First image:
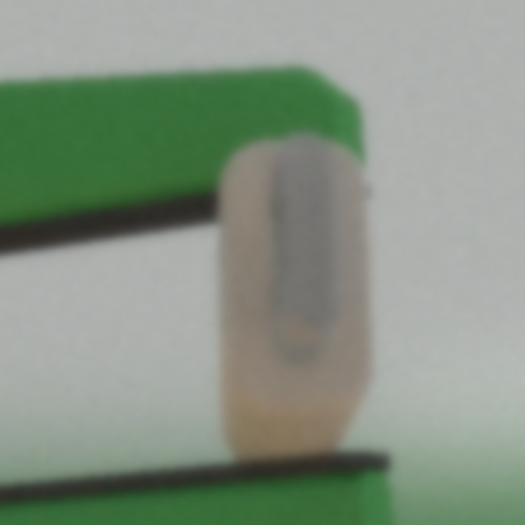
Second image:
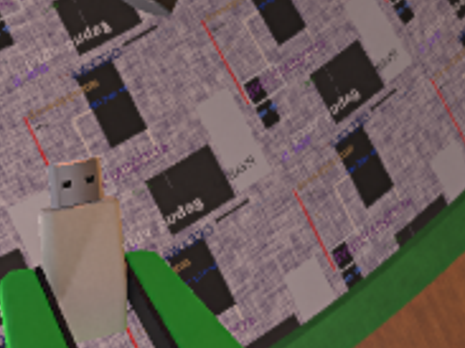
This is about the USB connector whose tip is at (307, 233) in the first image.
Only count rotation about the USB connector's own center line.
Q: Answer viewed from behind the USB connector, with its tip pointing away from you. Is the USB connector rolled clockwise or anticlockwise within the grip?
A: Anticlockwise

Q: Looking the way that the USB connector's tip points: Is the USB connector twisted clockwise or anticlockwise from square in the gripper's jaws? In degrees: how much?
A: Anticlockwise, 2.1°
